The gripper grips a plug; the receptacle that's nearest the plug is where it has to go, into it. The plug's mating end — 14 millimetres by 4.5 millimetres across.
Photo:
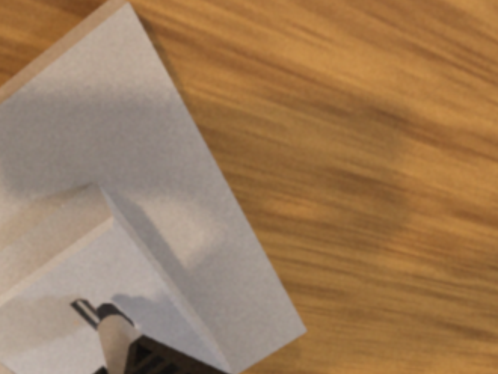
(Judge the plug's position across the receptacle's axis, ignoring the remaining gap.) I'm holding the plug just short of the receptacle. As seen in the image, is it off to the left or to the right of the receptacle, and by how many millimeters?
To the right, 7.8 mm
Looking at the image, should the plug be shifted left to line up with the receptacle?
Yes
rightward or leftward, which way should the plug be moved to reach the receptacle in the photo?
leftward
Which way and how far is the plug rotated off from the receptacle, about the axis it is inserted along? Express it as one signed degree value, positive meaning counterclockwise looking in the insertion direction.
+6°
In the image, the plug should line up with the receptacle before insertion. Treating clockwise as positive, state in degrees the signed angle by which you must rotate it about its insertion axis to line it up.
+6°
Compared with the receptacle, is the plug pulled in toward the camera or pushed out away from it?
Pulled in
